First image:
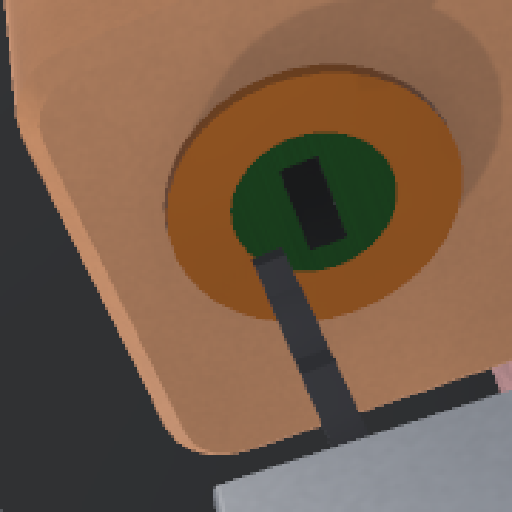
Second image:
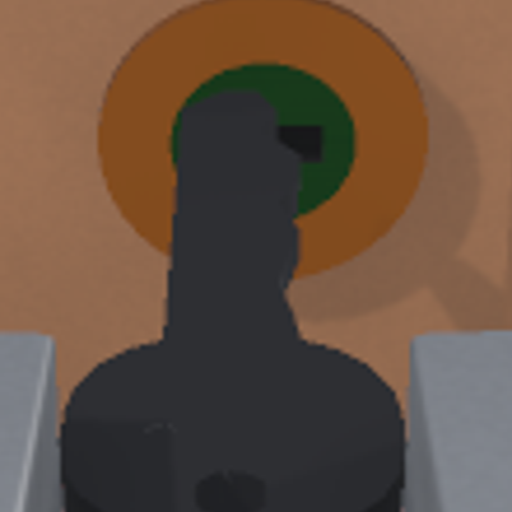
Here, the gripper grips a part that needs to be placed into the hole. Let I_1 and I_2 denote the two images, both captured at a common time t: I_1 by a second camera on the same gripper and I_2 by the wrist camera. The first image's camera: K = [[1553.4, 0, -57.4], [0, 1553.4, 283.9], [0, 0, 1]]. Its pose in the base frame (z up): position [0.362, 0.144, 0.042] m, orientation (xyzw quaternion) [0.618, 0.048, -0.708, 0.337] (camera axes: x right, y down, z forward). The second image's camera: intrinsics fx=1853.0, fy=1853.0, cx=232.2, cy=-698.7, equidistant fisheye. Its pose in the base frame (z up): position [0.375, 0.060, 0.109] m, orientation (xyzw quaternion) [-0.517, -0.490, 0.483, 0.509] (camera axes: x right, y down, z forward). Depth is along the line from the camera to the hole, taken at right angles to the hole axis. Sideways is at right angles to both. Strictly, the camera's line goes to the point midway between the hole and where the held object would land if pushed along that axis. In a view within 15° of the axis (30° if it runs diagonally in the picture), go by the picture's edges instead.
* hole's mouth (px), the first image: [313, 204]
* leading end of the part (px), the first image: [270, 264]
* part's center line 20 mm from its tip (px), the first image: [335, 408]
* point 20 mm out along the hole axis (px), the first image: [367, 341]
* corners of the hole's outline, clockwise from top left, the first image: [278, 170], [317, 155], [347, 236], [310, 250]
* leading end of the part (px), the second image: [240, 106]
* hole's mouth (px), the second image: [263, 145]
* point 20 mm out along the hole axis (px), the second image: [268, 272]
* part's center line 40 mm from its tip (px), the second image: [233, 435]
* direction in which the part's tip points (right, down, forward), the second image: [0.01, -0.07, 1.00]
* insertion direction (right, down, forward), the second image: [0.00, -0.01, 1.00]
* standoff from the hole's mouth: 3.7 mm
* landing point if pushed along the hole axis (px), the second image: [240, 86]
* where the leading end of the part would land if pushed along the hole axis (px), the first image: [263, 240]
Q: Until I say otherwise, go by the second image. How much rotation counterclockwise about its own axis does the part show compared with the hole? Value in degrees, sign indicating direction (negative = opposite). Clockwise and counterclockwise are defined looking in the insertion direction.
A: 0
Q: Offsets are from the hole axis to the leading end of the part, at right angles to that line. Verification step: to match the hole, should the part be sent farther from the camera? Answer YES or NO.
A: YES
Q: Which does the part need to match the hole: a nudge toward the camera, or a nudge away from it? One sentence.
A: It needs a nudge away from the camera.
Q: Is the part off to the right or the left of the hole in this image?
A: The left
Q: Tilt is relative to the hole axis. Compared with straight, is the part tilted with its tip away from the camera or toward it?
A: It's tilted with its tip toward the camera.
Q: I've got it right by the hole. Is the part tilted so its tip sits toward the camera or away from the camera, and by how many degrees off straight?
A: Tip toward the camera, 3°
